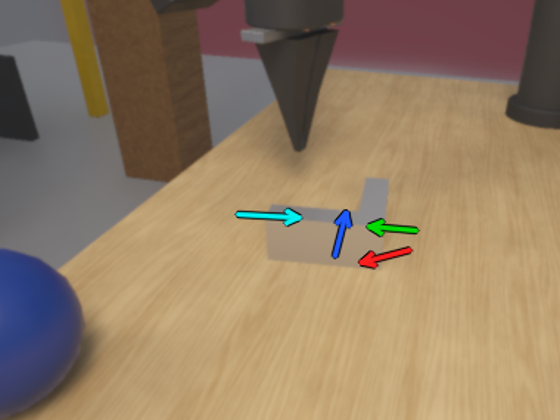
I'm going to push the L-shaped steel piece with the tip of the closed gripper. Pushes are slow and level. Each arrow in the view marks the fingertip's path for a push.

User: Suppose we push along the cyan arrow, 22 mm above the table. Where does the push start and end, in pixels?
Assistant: From (238, 214) to (298, 217)

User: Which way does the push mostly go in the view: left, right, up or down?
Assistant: right

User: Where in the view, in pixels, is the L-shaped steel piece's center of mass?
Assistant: (346, 227)

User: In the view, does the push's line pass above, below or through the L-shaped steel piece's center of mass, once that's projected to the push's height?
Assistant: Through it

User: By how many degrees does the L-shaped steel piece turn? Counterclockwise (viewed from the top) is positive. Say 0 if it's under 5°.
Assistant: 0
